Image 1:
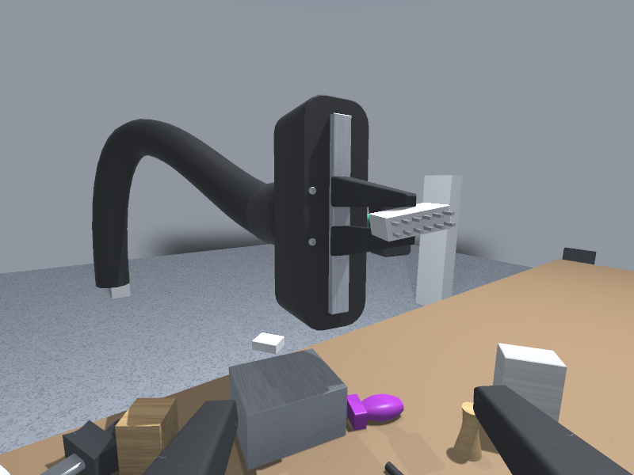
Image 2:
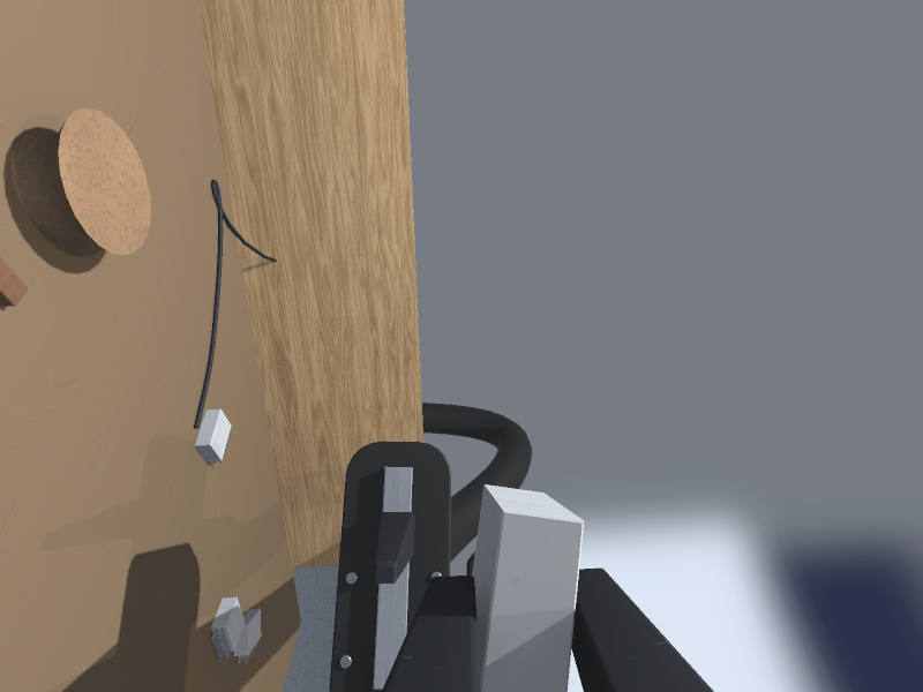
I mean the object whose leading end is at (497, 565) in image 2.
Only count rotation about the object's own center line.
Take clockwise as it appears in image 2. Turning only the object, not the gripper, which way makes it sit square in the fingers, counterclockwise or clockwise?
Counterclockwise
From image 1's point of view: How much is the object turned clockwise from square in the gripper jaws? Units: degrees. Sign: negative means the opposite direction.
-11
